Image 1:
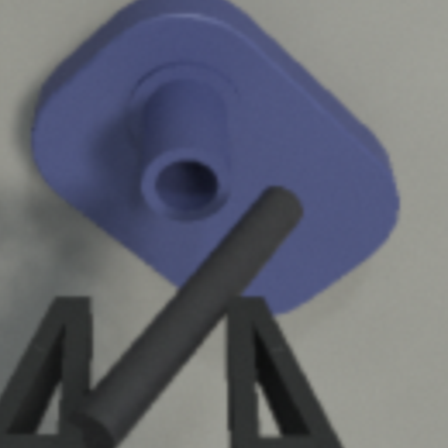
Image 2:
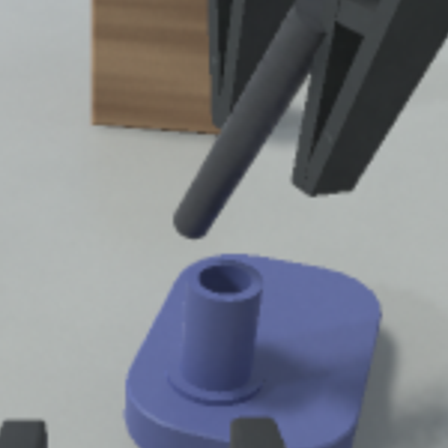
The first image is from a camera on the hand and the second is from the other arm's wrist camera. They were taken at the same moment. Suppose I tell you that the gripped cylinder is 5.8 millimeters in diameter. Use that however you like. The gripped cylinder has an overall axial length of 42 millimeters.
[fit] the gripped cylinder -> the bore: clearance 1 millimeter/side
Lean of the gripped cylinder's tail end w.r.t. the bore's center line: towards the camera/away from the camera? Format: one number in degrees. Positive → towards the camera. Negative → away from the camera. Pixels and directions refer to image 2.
+25
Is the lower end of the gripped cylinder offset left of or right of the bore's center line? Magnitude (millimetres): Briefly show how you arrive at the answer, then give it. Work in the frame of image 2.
Leading end at (190, 222), bore at (224, 279)
Gap along the axis ≈ 3.1 mm
Pushed straight in, it lands at (189, 241)
Its miss has a component of 38.5 px left
Scale that way ≈ 6.79 px/mm
Offset = 38.5 / 6.79 = 5.7 mm
So: 5.7 mm left
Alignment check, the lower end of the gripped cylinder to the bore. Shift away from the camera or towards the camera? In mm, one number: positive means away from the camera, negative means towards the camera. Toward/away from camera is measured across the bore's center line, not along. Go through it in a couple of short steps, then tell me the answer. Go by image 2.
Image 2: leading end at (190, 222), bore at (224, 279)
Image 1: leading end at (281, 206), bore at (186, 185)
Let g be the gap along the axis, d the offset away from image 2's camera, and s the offset to the right in image 2
s ≈ -5.7 mm
In image 2 it looks 7.8 mm out along the axis: 0.85 g + 0.53 d + 0.01 s = 7.8
In image 1 it looks 11.4 mm across the axis (right is positive): 0.81 d - 0.58 s = 11.4
Solving: g = 3.0 mm, d = 10.0 mm
So: -10.0
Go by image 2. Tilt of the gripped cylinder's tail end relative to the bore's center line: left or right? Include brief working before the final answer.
Leading end at (190, 222)
30 mm back along its center line: (272, 87)
If it were straight, that would be at (206, 14)
The difference has a component of 72.1 px right
At about 8.0 px/mm, that's 72.1 / 8.0 = 9.0 mm
Its tail end leans asin(9.0 / 30) = 17° that way, so its leading end points left
So: Right
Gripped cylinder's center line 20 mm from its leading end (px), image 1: (201, 303)
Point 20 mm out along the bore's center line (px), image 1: (189, 292)
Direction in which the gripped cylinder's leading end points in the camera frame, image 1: [0.52, -0.51, 0.68]
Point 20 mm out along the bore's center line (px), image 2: (238, 147)
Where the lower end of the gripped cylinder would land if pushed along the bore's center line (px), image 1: (279, 191)
